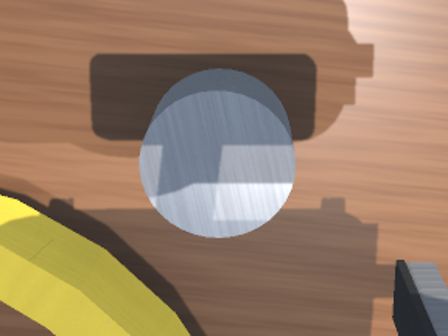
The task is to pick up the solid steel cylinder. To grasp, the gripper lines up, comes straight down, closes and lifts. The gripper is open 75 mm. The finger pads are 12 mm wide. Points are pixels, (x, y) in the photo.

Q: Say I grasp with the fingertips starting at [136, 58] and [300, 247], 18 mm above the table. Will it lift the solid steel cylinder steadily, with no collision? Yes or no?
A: Yes
